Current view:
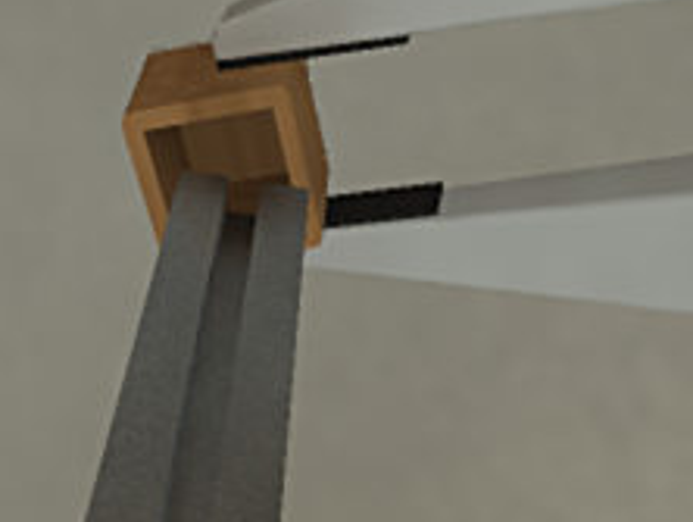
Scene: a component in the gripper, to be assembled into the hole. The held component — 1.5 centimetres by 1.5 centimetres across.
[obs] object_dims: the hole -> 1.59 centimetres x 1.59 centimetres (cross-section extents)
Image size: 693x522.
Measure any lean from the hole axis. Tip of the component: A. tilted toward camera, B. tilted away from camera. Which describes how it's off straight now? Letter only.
B
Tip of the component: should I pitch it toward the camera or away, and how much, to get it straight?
Toward, 2°
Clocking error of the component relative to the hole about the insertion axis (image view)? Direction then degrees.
CW 19 deg
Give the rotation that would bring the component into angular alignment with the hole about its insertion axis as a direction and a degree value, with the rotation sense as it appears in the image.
anticlockwise 19 deg
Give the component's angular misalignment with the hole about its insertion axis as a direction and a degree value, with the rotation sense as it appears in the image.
clockwise 19 deg
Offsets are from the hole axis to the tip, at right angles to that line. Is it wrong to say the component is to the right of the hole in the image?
No
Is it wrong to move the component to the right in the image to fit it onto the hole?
Yes
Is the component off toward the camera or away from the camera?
away from the camera
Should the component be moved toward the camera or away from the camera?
toward the camera
